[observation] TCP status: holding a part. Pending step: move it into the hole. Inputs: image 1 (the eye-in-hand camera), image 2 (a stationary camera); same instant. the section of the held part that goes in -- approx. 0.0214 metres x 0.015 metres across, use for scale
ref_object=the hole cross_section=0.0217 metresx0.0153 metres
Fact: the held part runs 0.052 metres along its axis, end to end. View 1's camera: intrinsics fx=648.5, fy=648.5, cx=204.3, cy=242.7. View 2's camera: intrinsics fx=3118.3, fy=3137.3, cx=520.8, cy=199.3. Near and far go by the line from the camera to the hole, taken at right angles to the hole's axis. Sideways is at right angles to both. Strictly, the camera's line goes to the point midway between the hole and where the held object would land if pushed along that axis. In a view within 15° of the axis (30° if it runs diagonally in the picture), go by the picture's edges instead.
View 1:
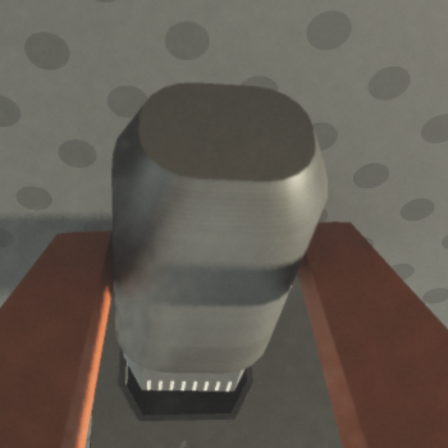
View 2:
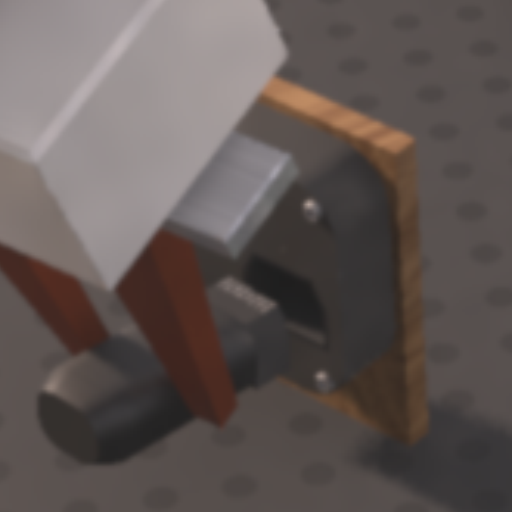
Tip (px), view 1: (187, 349)
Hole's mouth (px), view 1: (186, 374)
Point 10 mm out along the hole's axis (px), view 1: (186, 346)
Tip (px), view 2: (254, 319)
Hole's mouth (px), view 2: (283, 298)
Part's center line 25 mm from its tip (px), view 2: (167, 370)
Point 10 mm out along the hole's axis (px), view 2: (252, 322)
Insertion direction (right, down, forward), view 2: [0.61, -0.47, 0.63]
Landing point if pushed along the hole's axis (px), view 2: (283, 298)
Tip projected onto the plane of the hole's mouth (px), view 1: (187, 374)
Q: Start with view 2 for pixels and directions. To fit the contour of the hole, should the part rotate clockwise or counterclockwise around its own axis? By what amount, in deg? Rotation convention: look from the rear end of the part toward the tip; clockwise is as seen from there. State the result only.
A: 0°
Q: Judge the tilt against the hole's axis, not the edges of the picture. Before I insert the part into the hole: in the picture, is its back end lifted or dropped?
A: Lifted
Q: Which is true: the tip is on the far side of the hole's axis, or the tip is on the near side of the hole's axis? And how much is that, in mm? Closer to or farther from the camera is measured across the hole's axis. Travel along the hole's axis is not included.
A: 0.1 mm to the far side
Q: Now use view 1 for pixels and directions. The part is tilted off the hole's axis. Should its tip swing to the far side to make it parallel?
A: No
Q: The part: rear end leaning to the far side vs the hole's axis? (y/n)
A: No
